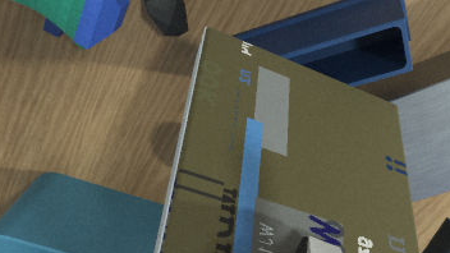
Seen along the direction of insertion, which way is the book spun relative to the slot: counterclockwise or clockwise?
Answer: It's spun clockwise.
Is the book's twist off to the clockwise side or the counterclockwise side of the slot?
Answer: clockwise
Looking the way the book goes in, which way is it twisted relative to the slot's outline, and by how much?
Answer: Clockwise, 42°
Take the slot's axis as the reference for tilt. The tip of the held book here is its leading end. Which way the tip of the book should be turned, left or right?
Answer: It should be turned to the right.
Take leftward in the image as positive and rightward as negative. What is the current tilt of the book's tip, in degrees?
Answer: 7°
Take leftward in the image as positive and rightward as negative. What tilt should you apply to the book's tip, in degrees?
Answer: -7°
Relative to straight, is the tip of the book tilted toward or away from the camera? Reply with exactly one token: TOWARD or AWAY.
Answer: TOWARD
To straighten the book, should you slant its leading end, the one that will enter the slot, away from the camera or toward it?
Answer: away
